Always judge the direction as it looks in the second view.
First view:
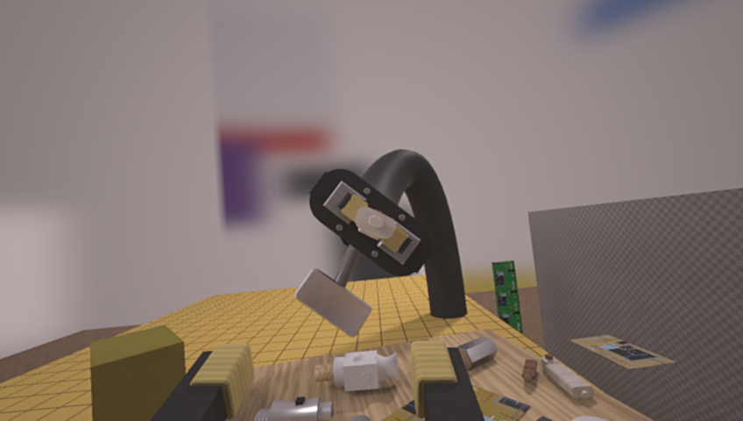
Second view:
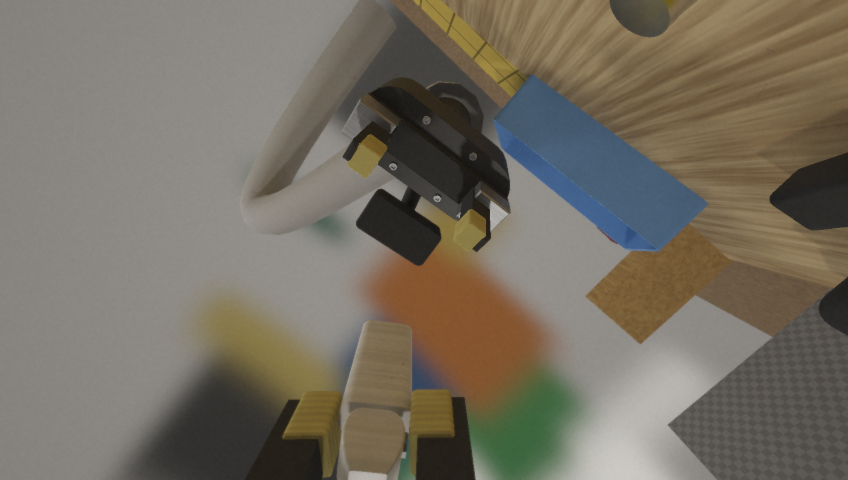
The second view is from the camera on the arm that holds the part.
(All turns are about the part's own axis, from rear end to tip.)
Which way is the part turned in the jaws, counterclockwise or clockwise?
clockwise

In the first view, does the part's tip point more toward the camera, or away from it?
toward
